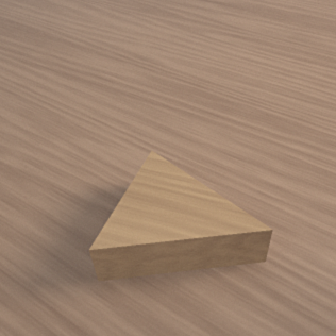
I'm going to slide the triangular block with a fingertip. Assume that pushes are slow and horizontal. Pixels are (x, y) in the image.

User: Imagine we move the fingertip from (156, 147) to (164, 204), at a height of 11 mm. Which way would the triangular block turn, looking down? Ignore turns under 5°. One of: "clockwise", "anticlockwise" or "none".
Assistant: anticlockwise
